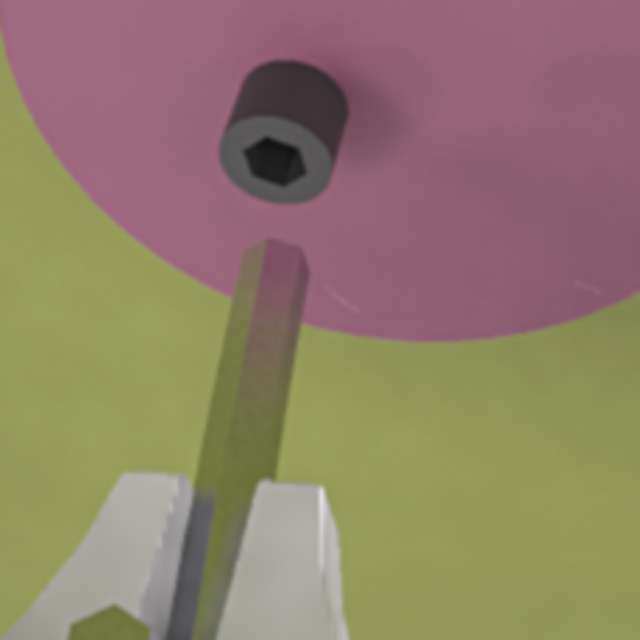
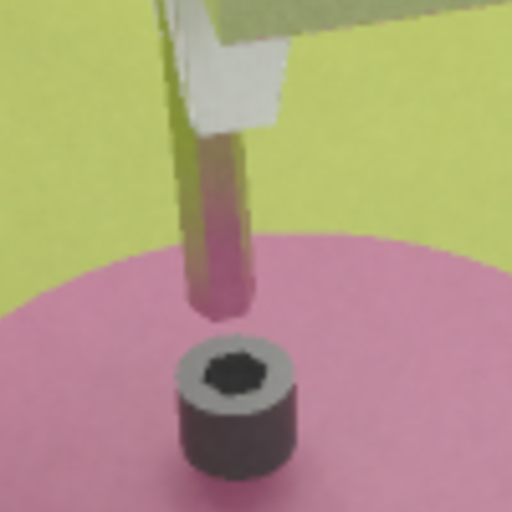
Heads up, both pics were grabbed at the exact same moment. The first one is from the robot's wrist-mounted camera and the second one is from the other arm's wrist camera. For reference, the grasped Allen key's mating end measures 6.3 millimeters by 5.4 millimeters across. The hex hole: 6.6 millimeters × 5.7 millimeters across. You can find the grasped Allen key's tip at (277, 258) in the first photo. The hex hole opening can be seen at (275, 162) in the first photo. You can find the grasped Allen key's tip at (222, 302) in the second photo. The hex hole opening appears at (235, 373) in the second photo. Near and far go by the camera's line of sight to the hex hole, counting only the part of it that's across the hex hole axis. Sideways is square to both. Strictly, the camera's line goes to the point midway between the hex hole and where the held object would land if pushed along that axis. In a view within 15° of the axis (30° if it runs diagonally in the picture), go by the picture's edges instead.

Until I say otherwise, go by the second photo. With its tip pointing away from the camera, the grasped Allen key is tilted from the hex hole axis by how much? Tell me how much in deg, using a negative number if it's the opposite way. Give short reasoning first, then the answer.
If it were straight, the grasped Allen key would be seen about 49° from end-on
It's seen about 46° from end-on
Its back end leans 49 - 46 = 3° toward the camera, so its tip points away from the camera
So: 3
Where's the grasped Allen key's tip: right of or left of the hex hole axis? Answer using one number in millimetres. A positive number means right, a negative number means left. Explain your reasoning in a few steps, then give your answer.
Tip at (222, 302), hex hole at (235, 373)
Gap along the axis ≈ 11.2 mm
Pushed straight in, it lands at (227, 393)
Its miss has a component of 8.6 px left
Scale that way ≈ 10.77 px/mm
Offset = 8.6 / 10.77 = 0.8 mm
So: -0.8
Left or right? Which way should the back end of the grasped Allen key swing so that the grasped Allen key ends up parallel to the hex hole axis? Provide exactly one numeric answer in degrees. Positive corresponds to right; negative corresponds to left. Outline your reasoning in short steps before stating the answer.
Tip at (222, 302)
10 mm back along its center line: (215, 219)
If it were straight, that would be at (217, 215)
The difference has a component of 2.9 px left
At about 11.49 px/mm, that's 2.9 / 11.49 = 0.3 mm
Its back end leans asin(0.3 / 10) = 2° that way, so its tip points right
So: 2
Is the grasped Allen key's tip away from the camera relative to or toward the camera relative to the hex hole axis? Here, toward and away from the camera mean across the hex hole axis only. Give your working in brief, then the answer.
The second photo: tip at (222, 302), hex hole at (235, 373)
The first photo: tip at (277, 258), hex hole at (275, 162)
Let g be the gap along the axis, d the offset away from the second photo's camera, and s the offset to the right in the second photo
s ≈ -0.8 mm
In the second photo it looks 6.5 mm out along the axis: 0.74 g + 0.67 d = 6.5
In the first photo it looks 2.7 mm across the axis (right is positive): -0.97 d - 0.23 s = 2.7
Solving: g = 11.1 mm, d = -2.6 mm
So: toward
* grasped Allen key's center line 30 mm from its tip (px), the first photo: (222, 555)
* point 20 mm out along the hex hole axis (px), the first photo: (226, 322)
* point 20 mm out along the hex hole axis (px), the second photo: (226, 206)
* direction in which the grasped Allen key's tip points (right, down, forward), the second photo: [0.00, 0.66, 0.75]
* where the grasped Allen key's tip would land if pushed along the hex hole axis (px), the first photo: (302, 172)
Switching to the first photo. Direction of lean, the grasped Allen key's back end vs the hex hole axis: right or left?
right
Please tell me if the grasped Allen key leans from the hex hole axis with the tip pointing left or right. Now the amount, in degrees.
left, 3 degrees
